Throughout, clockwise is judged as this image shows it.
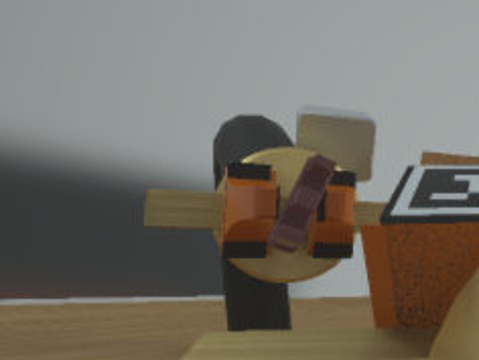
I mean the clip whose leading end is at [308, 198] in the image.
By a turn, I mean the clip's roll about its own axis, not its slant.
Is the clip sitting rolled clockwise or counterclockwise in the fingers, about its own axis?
Clockwise

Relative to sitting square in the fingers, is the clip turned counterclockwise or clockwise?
Clockwise
